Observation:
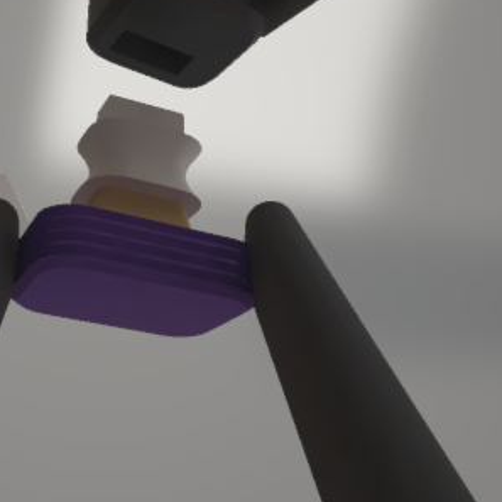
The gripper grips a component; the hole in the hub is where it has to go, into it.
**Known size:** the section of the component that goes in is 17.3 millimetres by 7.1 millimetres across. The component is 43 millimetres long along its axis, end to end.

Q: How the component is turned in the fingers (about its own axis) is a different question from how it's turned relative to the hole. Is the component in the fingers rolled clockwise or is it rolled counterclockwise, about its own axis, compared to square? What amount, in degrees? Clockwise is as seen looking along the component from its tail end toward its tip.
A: Clockwise, 21°
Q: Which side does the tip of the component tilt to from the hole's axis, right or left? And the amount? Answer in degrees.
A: Right, 3°
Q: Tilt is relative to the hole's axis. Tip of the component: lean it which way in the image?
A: Left
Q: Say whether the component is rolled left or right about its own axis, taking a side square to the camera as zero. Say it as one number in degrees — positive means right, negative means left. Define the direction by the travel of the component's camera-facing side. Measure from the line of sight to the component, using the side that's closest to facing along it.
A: 20
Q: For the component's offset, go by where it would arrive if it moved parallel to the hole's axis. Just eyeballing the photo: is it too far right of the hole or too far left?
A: It's too far left.
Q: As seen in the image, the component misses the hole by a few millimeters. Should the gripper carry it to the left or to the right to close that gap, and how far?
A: To the right, 2 mm
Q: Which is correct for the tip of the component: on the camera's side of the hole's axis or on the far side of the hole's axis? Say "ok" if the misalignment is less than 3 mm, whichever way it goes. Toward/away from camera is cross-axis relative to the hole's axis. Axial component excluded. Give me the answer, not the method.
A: Far side
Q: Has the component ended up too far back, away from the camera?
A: Yes
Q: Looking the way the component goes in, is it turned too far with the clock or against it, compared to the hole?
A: Against it
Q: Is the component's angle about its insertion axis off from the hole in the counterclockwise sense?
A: Yes.
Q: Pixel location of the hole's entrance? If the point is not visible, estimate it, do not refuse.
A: (151, 53)
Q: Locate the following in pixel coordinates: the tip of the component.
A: (140, 111)
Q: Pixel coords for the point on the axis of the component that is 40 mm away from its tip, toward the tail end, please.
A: (129, 291)
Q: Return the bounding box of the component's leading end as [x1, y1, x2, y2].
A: [99, 94, 182, 128]
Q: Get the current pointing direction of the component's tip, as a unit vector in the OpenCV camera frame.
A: [0.08, -0.85, 0.51]
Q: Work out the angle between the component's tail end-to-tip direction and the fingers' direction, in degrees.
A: 45°
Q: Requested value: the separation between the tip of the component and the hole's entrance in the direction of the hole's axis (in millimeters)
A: 13 mm
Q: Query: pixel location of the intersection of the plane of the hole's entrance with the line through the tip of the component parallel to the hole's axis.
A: (141, 65)
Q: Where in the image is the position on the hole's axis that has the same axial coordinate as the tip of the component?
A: (151, 100)
